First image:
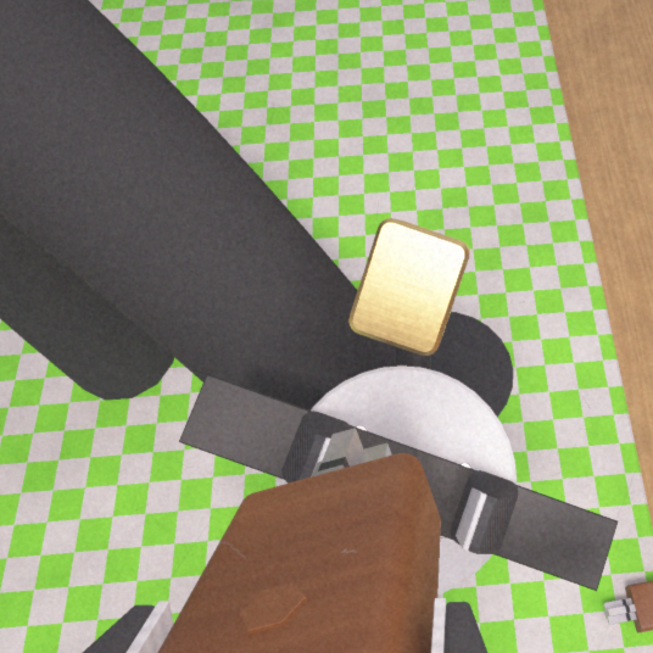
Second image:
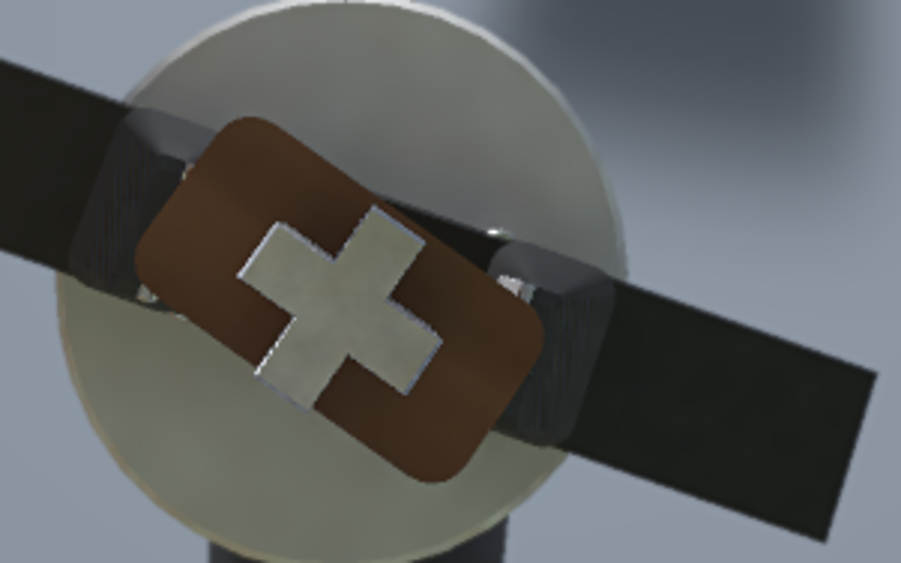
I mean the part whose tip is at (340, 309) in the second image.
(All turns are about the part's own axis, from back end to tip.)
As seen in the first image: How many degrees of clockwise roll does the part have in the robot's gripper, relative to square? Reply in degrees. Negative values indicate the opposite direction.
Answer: -15

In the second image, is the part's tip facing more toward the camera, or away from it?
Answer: toward
